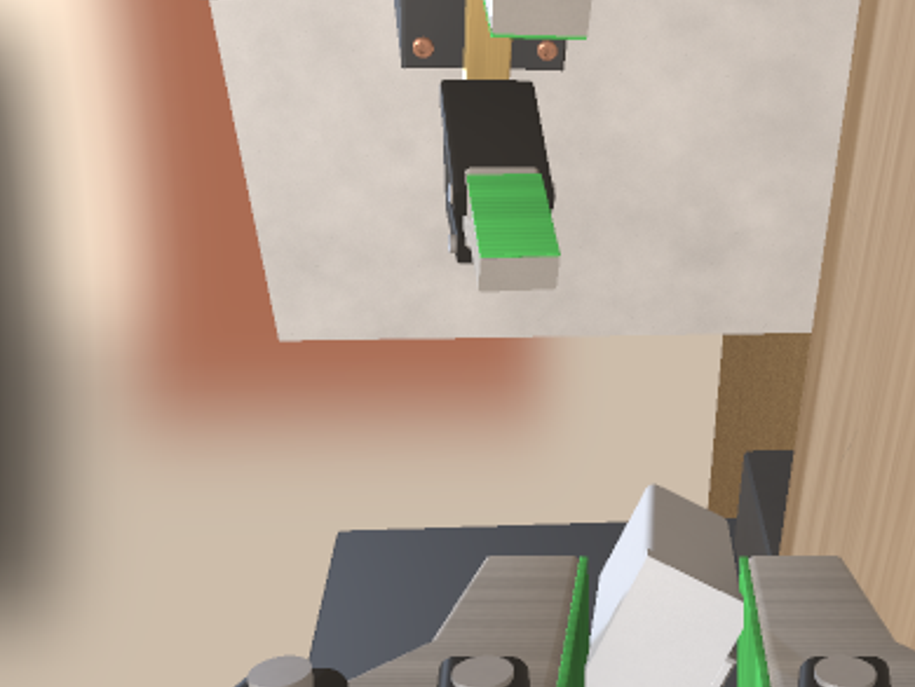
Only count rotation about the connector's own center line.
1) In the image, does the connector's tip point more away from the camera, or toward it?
away

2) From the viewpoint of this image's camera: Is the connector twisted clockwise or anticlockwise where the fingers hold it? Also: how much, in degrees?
clockwise, 27°

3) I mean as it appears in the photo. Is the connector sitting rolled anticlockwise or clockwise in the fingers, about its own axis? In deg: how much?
clockwise, 27°
